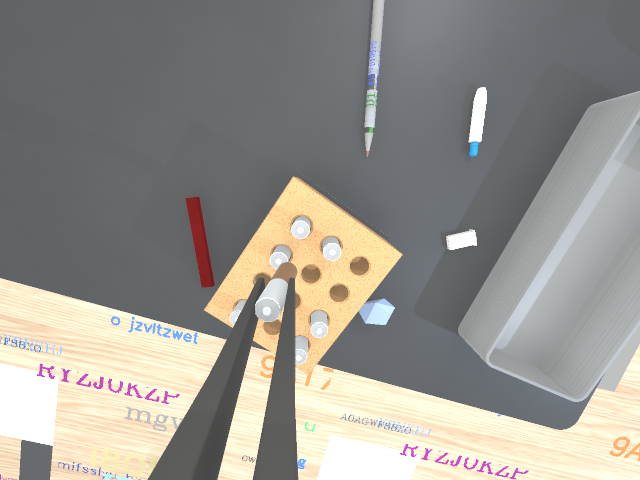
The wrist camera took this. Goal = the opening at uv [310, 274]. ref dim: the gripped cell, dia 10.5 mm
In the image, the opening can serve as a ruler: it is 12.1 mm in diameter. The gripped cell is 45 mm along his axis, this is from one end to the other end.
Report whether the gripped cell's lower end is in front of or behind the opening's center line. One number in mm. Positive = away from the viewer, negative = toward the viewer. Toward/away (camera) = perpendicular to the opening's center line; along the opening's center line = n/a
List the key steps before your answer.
Tip at (287, 271), opening at (310, 274)
Gap along the axis ≈ 24.4 mm
Pushed straight in, it lands at (291, 259)
Its miss has a component of 11.7 px toward the viewer
Scale that way ≈ 1.56 px/mm
Offset = 11.7 / 1.56 = 7.5 mm
Answer: -7.5

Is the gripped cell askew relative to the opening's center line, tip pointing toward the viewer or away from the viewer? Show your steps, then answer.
Tip at (287, 271)
30 mm back along its center line: (275, 295)
If it were straight, that would be at (280, 292)
The difference has a component of 4.1 px away from the viewer
At about 2.19 px/mm, that's 4.1 / 2.19 = 1.9 mm
Its tail end leans asin(1.9 / 30) = 4° that way, so its tip points toward the viewer
Answer: Toward
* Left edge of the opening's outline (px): (301, 273)
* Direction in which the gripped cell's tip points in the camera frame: [0.08, -0.25, 0.97]
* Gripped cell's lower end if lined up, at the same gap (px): (309, 288)
